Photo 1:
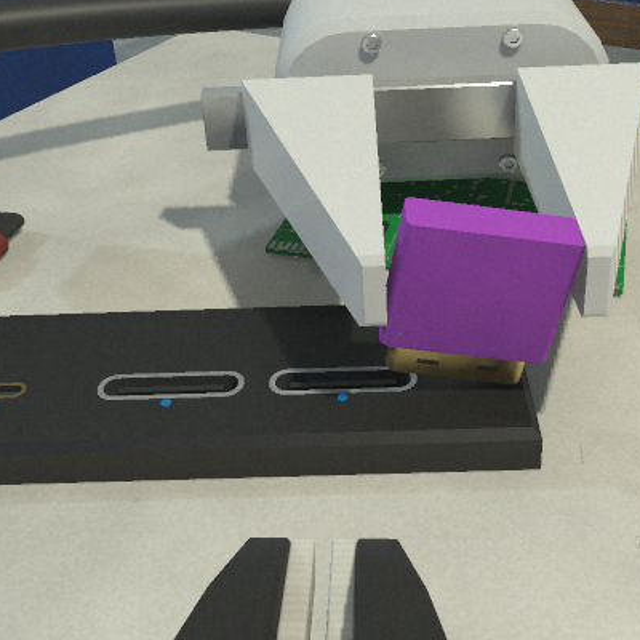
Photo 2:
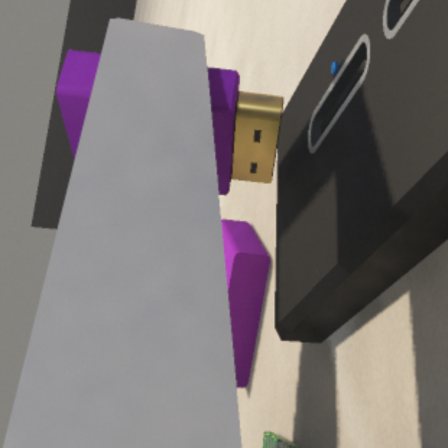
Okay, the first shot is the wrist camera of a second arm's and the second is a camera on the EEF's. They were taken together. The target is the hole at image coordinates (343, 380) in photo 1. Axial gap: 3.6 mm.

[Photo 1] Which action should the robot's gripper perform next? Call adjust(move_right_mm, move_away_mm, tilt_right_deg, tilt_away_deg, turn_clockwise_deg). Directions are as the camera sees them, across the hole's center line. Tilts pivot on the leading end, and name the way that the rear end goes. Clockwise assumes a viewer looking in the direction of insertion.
adjust(-21.4, 2.0, -11, 5, 1)
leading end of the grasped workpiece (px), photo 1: (452, 370)
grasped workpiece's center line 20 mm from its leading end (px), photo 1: (475, 290)
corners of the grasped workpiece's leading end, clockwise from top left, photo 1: (385, 354), (516, 368), (520, 386), (386, 371)
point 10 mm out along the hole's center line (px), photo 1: (340, 339)
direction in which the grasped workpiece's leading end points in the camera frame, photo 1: [-0.15, 0.83, 0.53]
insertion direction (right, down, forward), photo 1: [0.04, 0.89, 0.46]
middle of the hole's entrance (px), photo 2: (336, 97)
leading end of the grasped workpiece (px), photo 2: (277, 142)
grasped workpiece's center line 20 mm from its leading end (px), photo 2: (164, 129)
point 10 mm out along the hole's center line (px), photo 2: (274, 88)
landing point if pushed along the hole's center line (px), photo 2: (297, 145)
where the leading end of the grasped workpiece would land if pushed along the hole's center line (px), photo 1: (452, 384)
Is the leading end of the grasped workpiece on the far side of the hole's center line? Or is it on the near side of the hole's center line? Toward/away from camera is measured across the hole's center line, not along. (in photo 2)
far side
